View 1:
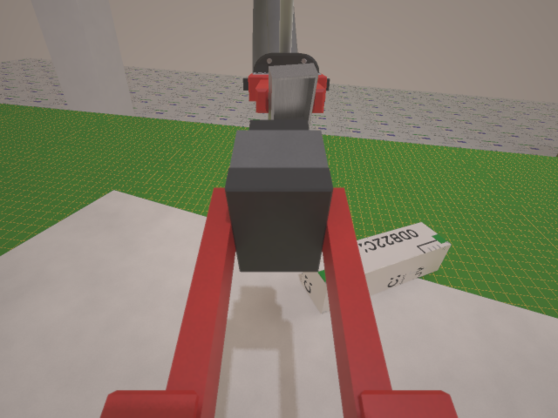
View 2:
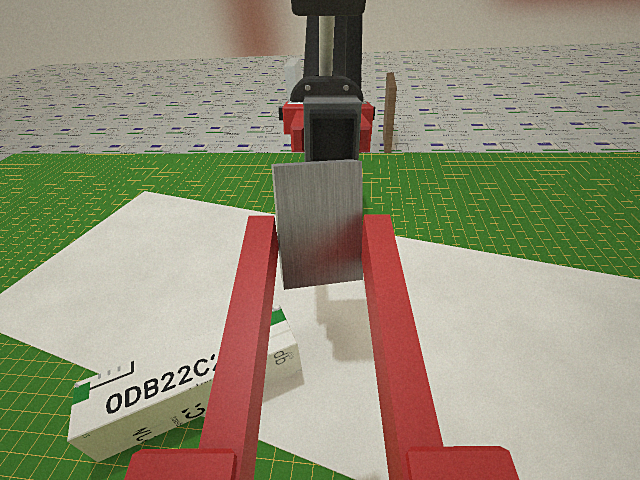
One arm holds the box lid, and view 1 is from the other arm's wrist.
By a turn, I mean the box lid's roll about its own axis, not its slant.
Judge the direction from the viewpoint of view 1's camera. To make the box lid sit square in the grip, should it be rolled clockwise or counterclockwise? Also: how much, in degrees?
counterclockwise, 2°

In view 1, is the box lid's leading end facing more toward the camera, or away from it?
toward
